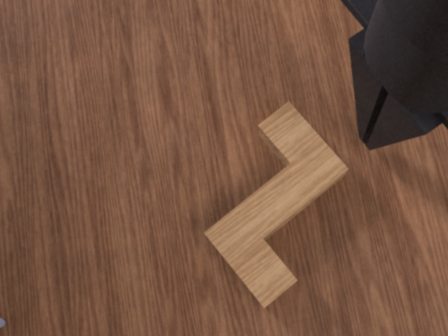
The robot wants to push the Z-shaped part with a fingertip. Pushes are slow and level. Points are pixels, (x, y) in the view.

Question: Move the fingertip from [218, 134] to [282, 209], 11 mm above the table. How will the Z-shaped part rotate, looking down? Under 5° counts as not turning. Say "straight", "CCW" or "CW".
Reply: straight
